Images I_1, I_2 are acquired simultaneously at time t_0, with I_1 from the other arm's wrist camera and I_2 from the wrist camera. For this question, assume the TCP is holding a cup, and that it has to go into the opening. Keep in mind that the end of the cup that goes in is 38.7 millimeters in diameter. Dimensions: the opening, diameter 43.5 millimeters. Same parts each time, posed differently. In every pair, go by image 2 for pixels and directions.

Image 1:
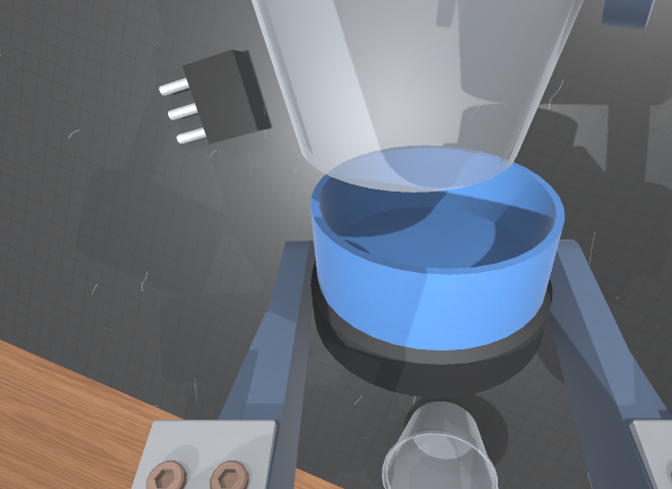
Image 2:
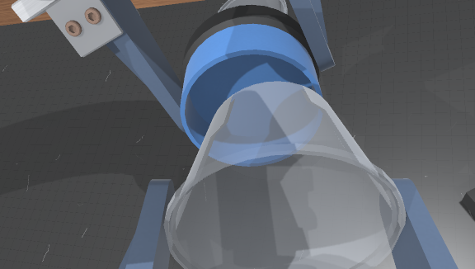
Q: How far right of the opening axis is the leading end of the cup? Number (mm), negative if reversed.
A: 6.1
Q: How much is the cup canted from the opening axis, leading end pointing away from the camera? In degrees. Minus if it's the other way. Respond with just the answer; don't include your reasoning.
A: 0.5
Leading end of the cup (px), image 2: (272, 136)
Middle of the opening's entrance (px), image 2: (251, 115)
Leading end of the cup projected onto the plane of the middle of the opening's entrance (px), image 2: (270, 115)
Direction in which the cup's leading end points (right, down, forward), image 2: [-0.01, -0.71, 0.70]
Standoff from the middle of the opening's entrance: 10.3 mm

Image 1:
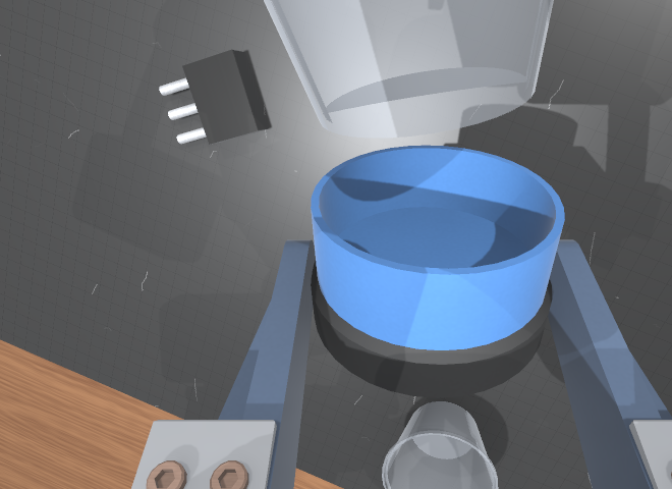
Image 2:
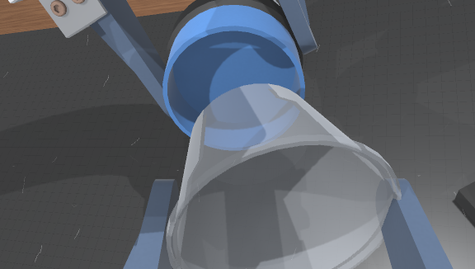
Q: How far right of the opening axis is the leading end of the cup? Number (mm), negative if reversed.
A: 5.8
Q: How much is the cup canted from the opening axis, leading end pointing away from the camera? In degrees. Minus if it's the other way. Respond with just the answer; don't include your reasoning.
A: 0.5
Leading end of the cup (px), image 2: (252, 139)
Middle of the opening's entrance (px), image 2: (233, 96)
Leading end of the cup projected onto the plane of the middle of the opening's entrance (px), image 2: (251, 111)
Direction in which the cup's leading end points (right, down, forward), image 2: [-0.19, -0.67, 0.72]
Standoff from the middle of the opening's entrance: 15.6 mm

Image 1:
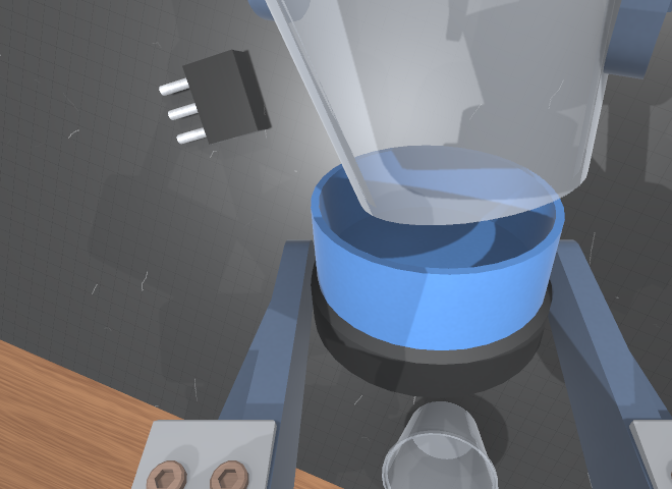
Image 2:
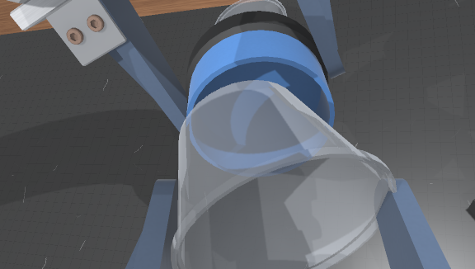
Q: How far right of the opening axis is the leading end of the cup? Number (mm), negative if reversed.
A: -6.0
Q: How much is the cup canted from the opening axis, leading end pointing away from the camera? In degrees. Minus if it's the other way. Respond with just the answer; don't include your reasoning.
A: -5.6
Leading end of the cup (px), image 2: (241, 134)
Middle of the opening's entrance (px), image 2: (260, 124)
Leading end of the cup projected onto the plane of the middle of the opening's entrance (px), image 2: (241, 123)
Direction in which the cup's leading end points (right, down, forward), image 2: [-0.29, -0.73, 0.62]
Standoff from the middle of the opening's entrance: 5.4 mm

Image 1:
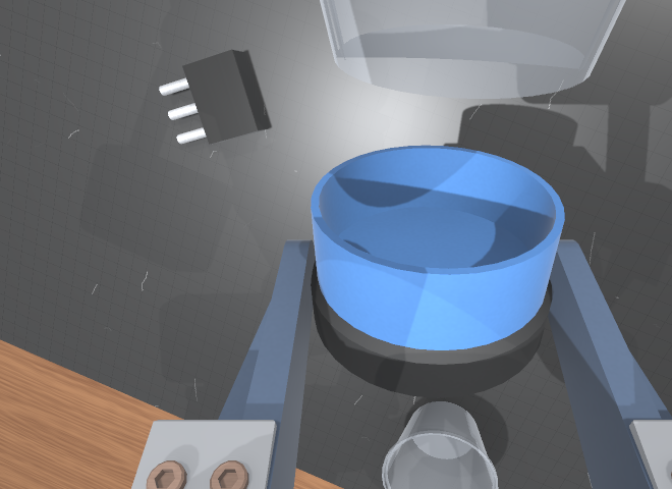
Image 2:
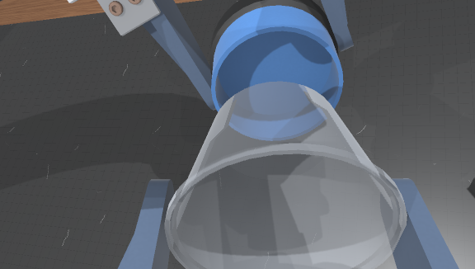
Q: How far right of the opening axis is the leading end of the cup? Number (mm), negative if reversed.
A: -2.2
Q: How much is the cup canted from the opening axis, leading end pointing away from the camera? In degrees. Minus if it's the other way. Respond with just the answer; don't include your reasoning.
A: 0.0
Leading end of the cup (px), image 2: (274, 136)
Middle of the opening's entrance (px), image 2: (276, 90)
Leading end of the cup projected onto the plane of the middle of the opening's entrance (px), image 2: (270, 90)
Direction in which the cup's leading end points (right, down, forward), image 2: [0.01, -0.71, 0.70]
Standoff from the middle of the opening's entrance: 25.5 mm

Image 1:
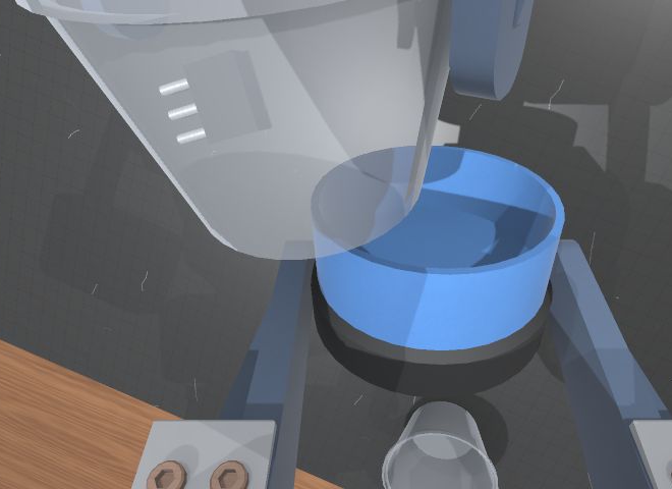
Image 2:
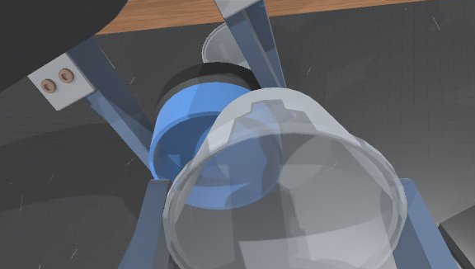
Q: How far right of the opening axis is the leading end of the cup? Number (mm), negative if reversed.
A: 18.2
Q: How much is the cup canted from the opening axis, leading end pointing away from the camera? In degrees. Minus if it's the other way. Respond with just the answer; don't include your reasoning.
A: 8.3
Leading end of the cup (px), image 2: (271, 145)
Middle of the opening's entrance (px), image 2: (216, 166)
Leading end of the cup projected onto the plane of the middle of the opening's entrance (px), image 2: (270, 135)
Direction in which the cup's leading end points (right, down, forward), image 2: [-0.01, -0.60, 0.80]
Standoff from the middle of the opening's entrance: 4.6 mm
